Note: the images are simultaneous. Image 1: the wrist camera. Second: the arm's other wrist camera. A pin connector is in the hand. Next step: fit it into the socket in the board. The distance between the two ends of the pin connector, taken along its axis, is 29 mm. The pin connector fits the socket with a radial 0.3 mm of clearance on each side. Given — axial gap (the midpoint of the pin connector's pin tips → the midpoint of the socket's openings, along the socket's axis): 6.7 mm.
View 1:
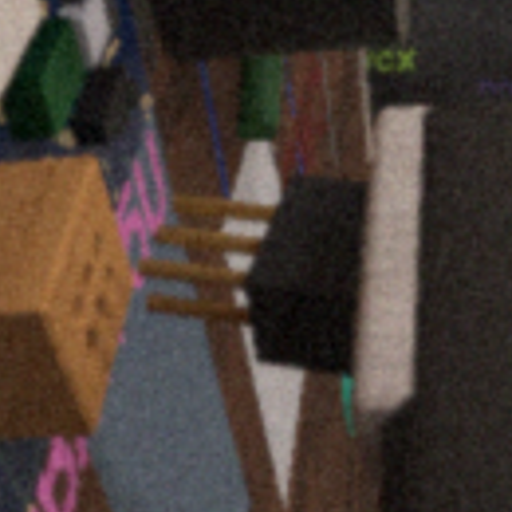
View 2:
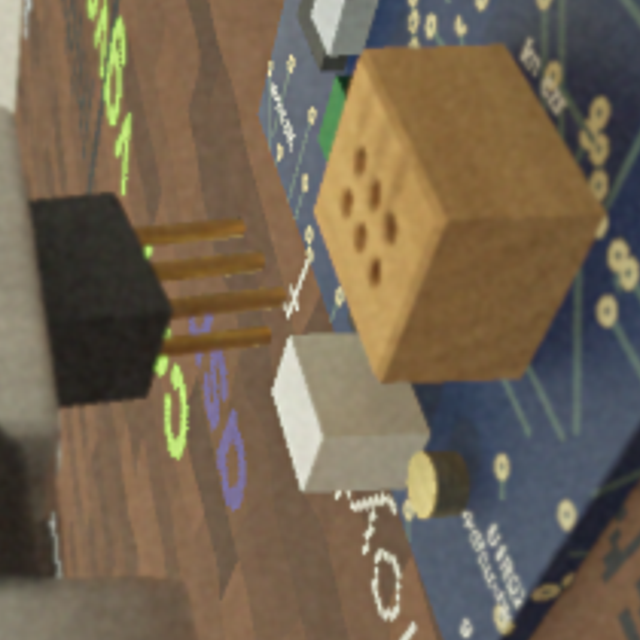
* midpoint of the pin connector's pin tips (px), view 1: (161, 251)
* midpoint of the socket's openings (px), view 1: (95, 293)
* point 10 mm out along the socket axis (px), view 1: (218, 286)
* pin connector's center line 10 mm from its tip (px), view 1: (291, 269)
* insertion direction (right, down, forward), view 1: [-1.00, 0.03, -0.01]
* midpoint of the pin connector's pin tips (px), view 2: (253, 280)
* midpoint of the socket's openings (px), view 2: (366, 215)
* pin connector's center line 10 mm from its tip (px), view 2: (112, 296)
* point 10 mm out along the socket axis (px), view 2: (213, 220)
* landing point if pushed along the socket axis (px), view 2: (352, 277)
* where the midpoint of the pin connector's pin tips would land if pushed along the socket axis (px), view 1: (76, 257)
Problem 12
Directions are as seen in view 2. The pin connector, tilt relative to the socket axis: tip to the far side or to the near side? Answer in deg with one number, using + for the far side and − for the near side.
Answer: 10
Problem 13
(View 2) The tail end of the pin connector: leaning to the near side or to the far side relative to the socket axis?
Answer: near side
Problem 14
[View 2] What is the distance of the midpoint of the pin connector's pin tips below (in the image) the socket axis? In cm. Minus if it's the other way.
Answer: 0.41
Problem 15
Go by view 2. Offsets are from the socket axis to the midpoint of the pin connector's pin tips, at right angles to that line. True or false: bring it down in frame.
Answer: False
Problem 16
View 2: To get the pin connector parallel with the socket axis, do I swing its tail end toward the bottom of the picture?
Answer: no
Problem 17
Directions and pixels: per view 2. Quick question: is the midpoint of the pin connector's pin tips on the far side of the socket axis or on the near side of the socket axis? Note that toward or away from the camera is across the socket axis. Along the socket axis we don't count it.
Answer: far side
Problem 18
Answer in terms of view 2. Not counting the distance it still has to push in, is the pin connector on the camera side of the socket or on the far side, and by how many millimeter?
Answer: On the far side, 2.4 mm.
